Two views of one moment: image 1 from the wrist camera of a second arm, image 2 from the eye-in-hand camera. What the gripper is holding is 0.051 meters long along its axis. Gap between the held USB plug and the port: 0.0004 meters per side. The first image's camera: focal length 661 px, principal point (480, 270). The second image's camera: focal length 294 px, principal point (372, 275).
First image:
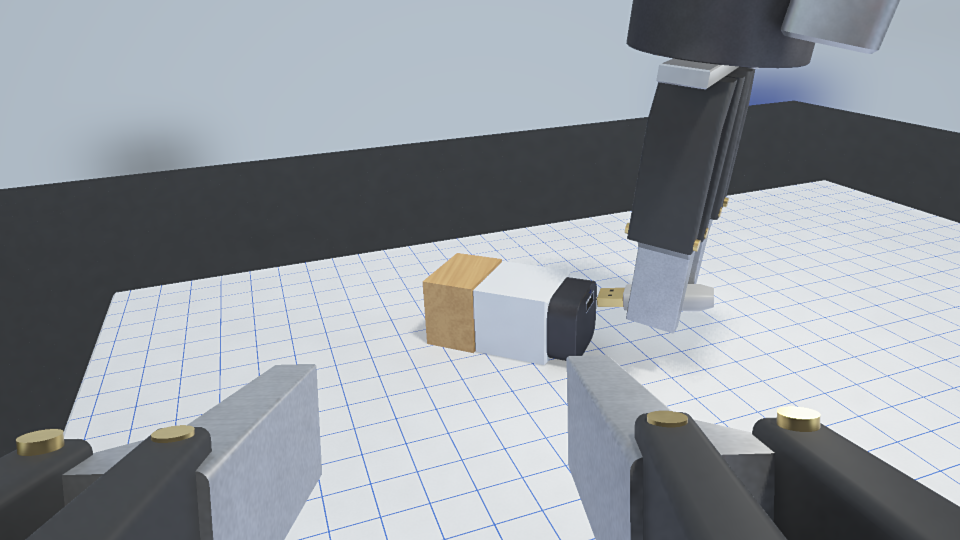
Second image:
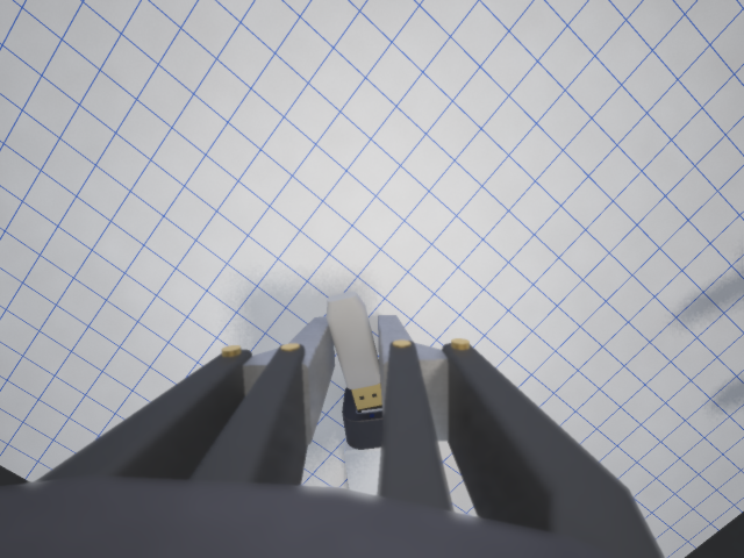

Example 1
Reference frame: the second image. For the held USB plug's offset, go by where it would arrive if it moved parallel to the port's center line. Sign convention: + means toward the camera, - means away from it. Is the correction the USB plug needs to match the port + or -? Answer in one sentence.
The correction is -.
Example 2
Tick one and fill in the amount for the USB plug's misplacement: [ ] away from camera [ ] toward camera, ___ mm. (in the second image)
Toward camera, 3.2 mm
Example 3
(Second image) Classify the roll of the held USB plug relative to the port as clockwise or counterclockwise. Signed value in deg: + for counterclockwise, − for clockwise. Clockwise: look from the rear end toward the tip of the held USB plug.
0
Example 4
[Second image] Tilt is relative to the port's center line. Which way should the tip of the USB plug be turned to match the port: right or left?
Left
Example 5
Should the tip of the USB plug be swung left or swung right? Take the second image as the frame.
It should be swung left.
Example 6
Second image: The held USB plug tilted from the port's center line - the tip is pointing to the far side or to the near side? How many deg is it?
Far side, 6°
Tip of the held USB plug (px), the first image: (598, 297)
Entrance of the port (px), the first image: (589, 301)
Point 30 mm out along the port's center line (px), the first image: (654, 312)
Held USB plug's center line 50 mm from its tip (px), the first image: (712, 297)
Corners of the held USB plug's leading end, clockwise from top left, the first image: (600, 287), (601, 296), (597, 307), (596, 298)
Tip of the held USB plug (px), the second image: (370, 403)
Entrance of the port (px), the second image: (371, 407)
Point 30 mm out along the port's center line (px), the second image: (363, 344)
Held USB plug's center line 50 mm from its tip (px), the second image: (342, 297)
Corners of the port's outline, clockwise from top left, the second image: (357, 405), (385, 402), (386, 409), (357, 413)
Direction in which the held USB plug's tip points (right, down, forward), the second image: [0.21, 0.93, 0.31]
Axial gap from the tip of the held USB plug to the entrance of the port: 4.2 mm
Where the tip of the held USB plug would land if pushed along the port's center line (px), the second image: (372, 412)
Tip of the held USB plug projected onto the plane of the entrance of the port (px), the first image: (590, 295)
